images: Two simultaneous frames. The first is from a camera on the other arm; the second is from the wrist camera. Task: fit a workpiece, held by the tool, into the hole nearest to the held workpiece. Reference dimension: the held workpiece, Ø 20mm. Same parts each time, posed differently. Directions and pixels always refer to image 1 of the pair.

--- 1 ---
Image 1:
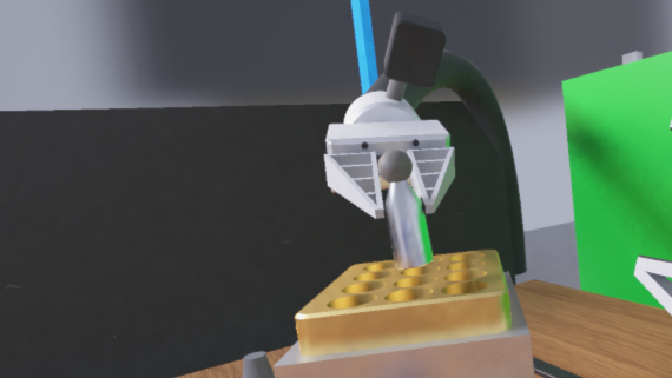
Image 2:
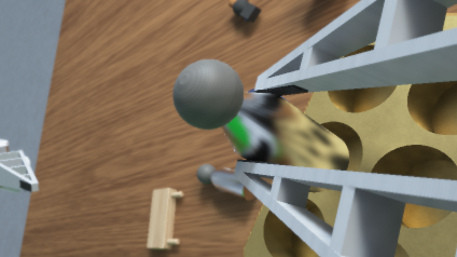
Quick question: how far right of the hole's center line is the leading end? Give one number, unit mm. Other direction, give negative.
5.1
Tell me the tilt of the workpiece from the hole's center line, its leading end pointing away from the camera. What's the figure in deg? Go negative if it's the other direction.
1

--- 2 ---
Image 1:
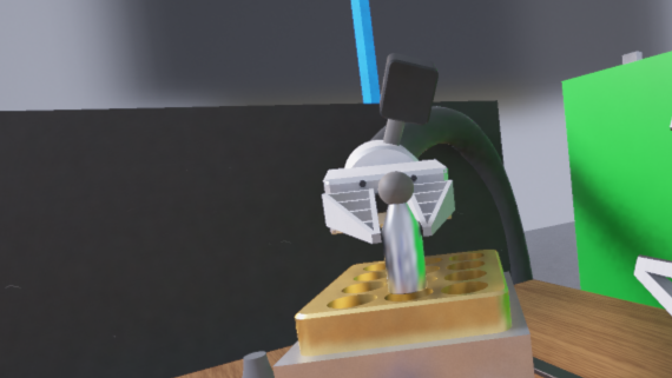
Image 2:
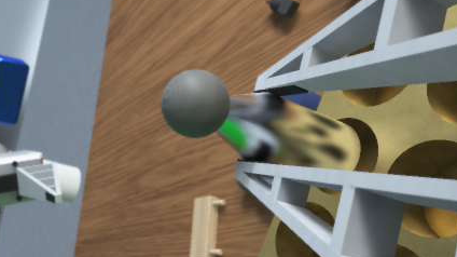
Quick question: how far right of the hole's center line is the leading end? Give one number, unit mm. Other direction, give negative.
0.1
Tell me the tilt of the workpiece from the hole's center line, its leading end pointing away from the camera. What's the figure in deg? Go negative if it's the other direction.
0

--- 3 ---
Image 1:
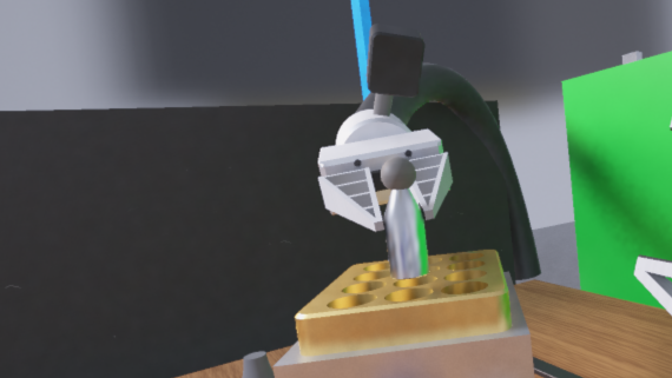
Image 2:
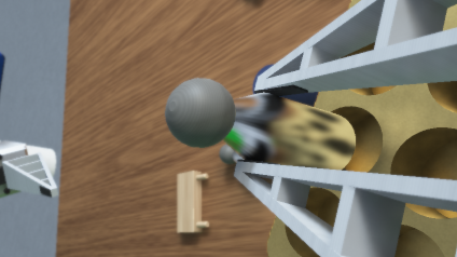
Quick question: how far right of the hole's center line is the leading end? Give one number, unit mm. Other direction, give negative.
1.9
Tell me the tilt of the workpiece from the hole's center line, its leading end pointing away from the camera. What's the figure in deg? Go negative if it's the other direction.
0

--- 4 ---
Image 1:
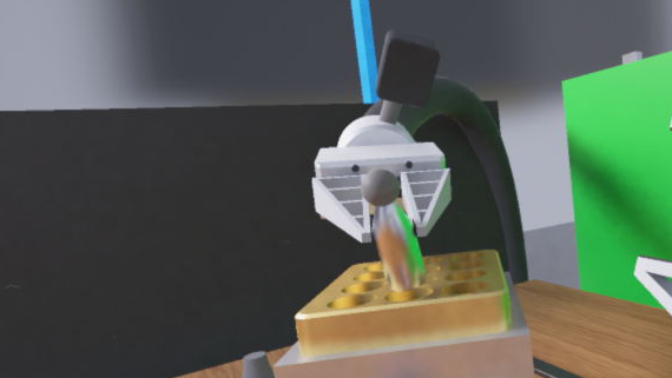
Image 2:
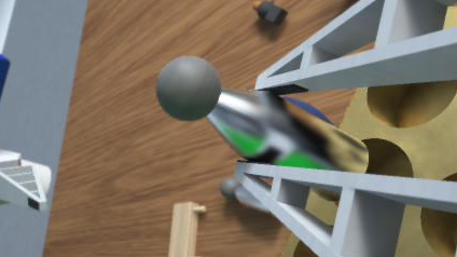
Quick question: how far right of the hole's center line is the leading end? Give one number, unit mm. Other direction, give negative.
0.3
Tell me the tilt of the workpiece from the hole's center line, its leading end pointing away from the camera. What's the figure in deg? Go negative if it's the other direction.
19
